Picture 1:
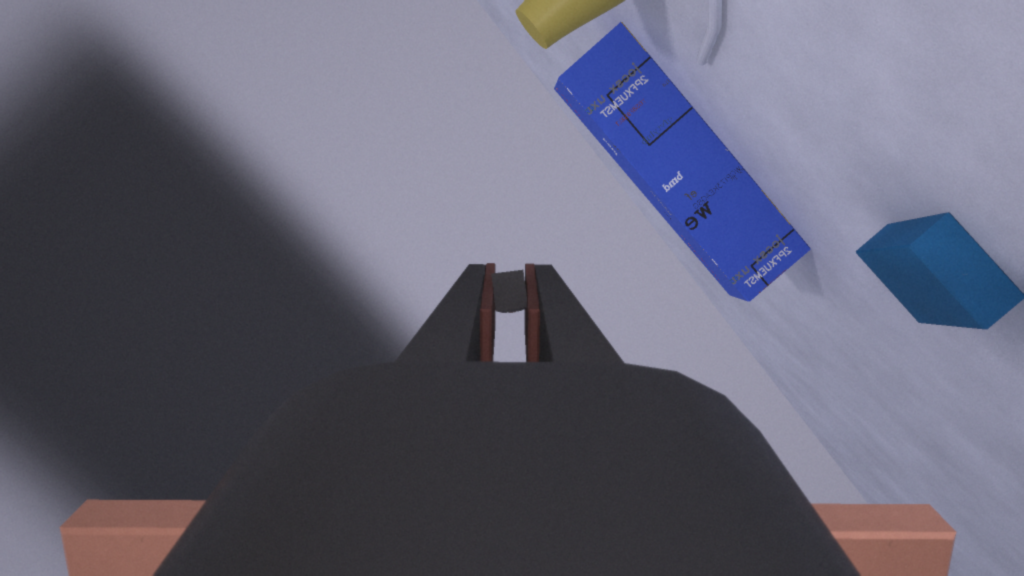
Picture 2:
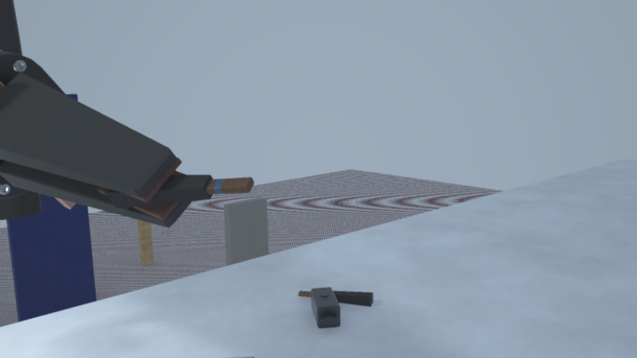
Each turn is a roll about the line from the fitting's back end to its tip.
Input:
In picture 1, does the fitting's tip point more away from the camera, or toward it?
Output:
Away
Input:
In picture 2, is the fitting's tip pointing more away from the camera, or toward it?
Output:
Toward
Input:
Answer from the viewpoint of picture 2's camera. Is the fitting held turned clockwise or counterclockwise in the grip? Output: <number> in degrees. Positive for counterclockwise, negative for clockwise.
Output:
-7
